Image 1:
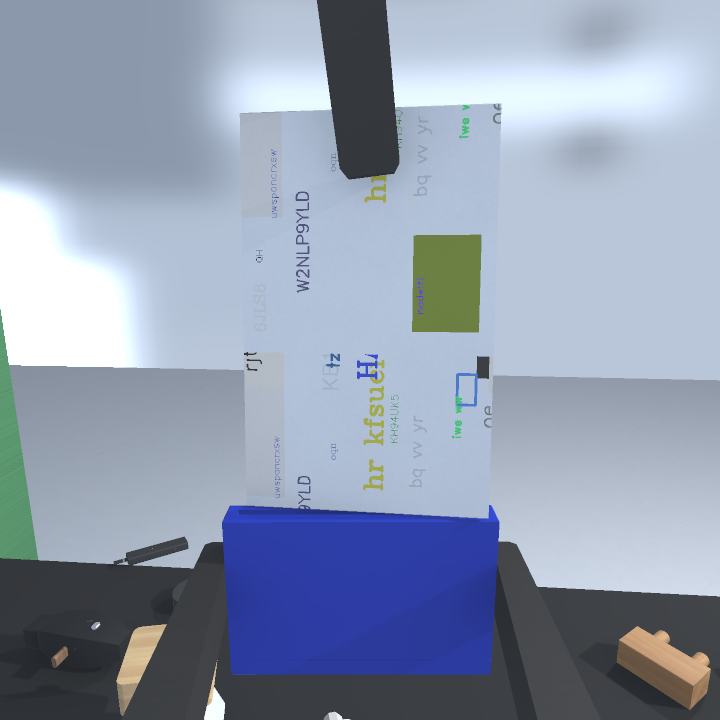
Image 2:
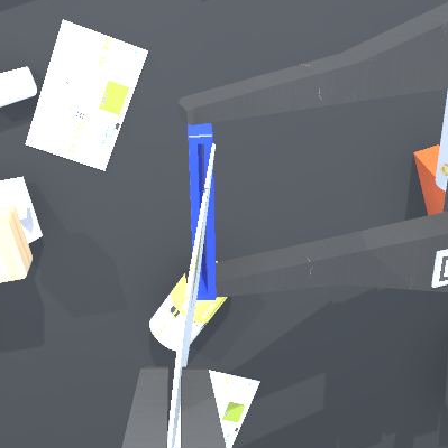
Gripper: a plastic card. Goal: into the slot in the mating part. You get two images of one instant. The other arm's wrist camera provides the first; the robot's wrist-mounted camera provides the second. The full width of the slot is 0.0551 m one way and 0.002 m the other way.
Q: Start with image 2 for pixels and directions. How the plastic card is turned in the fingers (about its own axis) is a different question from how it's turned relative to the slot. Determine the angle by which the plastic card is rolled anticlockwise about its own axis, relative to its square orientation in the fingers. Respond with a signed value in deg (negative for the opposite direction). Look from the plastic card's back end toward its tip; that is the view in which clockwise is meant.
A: -5
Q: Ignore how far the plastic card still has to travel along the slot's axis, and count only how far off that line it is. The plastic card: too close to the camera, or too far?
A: Too close
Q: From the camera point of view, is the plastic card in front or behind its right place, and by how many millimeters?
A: In front, 1 mm
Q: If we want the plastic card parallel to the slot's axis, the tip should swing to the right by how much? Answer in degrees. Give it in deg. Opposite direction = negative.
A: -7
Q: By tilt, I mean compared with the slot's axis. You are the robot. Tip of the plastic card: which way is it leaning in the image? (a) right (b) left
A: a
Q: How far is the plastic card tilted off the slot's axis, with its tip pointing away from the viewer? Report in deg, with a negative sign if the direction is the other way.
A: 1
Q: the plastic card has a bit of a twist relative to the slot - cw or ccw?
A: cw
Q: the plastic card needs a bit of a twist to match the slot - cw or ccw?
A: ccw
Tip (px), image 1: [364, 511]
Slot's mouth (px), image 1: [360, 512]
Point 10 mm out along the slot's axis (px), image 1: [360, 470]
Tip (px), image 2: [204, 221]
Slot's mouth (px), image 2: [203, 223]
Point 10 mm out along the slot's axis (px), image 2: [204, 239]
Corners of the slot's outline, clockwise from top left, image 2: [197, 145], [204, 144], [208, 293], [202, 294]
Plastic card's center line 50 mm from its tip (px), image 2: [188, 320]
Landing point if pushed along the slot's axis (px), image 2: [204, 221]
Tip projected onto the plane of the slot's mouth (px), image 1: [364, 513]
